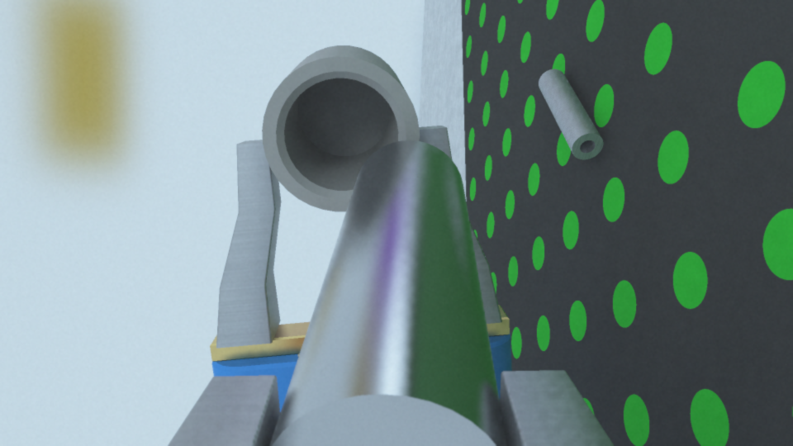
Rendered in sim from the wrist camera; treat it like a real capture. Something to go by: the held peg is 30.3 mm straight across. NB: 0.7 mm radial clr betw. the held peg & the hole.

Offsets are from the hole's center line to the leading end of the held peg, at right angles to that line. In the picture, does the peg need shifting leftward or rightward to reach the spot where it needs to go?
It needs shifting leftward.
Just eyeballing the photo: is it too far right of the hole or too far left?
It's too far right.
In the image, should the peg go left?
Yes
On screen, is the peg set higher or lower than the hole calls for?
lower
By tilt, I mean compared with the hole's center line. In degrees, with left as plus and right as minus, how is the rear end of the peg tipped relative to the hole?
+6°
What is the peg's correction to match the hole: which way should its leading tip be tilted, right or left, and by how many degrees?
Left, 6 degrees
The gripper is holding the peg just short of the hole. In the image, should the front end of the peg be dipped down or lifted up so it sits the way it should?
down
